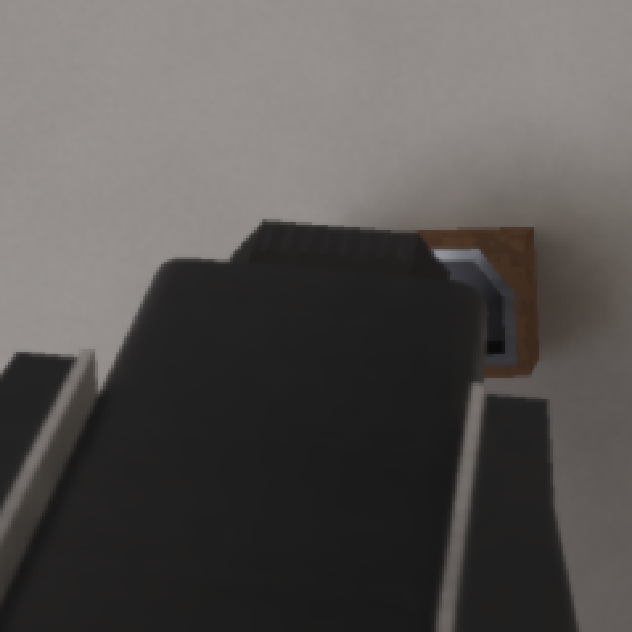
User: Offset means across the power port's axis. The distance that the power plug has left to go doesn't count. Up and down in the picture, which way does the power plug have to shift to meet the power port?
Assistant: Down

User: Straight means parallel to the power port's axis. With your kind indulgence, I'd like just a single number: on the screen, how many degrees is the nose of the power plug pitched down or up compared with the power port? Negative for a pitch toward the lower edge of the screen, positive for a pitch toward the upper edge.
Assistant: +27.8°

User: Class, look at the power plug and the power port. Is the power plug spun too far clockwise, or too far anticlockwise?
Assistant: clockwise
